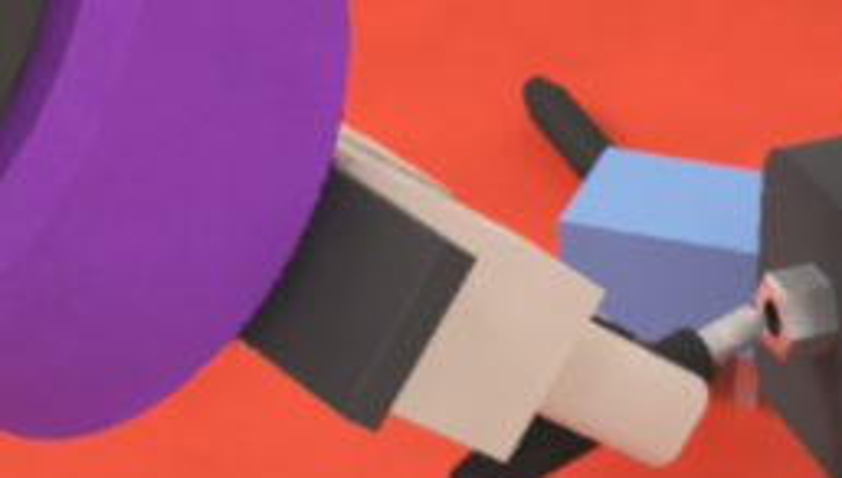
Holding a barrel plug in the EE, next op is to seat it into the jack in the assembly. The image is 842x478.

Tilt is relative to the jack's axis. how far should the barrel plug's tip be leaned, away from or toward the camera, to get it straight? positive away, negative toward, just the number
-8°

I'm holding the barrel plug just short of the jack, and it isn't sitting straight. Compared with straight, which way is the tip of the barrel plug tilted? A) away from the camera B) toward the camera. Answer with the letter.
A

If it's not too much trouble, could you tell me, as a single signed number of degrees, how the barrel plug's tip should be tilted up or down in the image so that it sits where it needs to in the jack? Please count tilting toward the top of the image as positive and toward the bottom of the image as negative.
-15°

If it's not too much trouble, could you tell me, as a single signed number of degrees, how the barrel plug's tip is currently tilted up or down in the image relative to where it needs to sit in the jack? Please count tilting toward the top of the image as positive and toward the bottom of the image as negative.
+15°
